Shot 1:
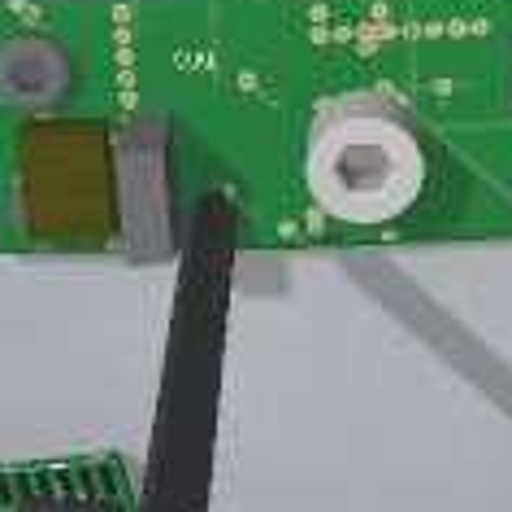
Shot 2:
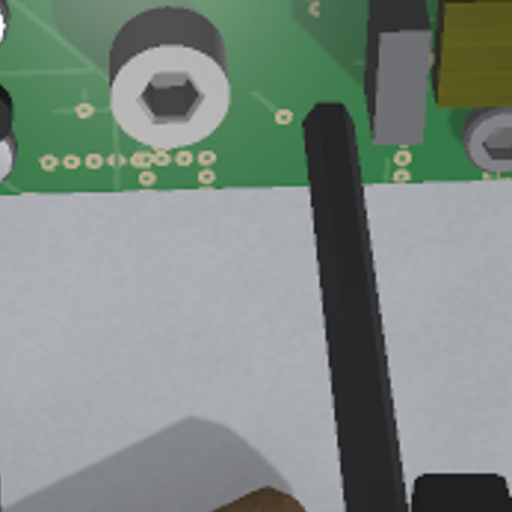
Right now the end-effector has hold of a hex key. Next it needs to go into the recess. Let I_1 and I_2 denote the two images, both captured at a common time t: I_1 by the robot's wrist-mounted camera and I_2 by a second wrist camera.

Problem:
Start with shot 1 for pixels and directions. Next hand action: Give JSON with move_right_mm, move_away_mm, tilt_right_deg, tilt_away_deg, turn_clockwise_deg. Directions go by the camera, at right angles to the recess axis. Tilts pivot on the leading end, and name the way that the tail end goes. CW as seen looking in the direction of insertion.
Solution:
{"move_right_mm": 11.5, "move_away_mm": -2.0, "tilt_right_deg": -1, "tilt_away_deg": 0, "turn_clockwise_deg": -3}
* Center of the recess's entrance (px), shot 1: [364, 171]
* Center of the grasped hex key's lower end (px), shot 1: [213, 211]
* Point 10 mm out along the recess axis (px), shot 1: [366, 228]
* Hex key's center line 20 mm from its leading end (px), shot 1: [195, 346]
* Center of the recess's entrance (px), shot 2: [170, 97]
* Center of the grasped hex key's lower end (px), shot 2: [327, 120]
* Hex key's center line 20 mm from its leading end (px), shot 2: [348, 282]
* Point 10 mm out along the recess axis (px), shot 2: [174, 172]
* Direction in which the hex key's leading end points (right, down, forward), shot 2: [0.02, -0.68, 0.73]
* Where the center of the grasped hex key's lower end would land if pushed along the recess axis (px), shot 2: [322, 85]
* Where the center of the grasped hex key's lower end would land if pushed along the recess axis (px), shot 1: [217, 184]
